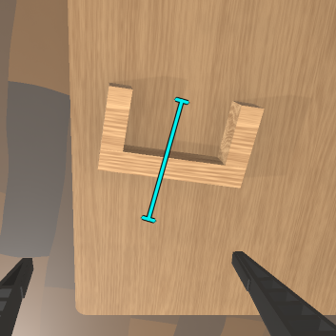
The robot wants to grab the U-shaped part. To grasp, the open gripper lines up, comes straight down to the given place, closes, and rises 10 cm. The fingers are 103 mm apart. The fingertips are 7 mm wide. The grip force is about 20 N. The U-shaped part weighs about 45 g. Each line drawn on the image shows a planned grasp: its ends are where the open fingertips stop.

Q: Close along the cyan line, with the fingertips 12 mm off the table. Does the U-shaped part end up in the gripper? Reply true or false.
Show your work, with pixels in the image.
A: Open fingertips: (148, 219) and (181, 100)
Way in: clear.
The fingers overlap it by 8 mm from their tips.
Width at the pads: 17 mm
Once gripped, the pads press on it head-on.
Weight: about 45 g
Center of mass: (173, 147), 16 mm horizontally from the middle of where it's gripped
The pads can hold that.
Answer: true
